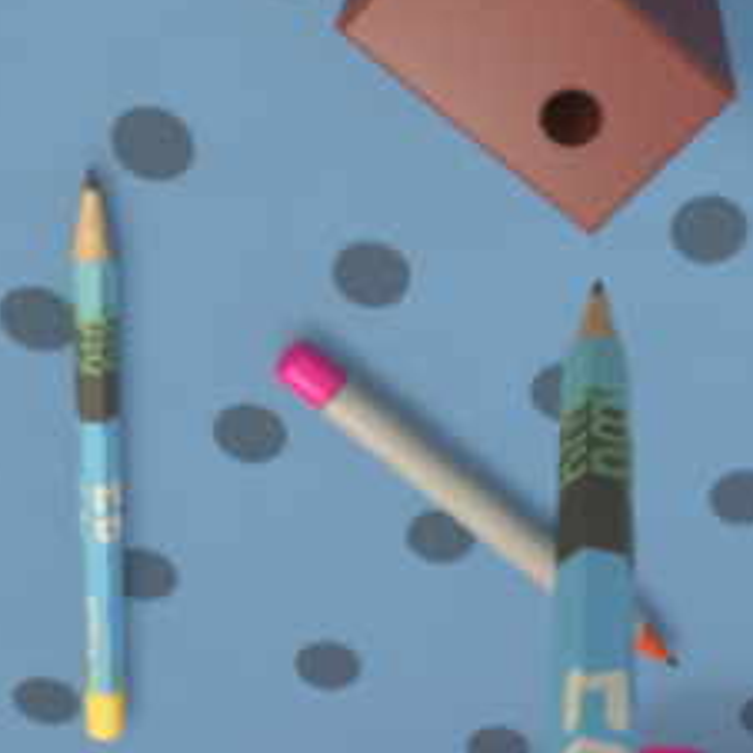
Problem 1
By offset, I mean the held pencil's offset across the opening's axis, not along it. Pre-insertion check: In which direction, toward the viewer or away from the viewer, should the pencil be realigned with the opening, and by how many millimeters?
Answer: Toward the viewer, 8 mm

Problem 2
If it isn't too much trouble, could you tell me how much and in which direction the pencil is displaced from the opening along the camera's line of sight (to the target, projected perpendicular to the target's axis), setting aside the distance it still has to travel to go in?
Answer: 8 mm away from the camera

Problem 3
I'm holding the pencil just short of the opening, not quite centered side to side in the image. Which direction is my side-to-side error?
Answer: Rightward.

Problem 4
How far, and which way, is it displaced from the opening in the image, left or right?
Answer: 3 mm right
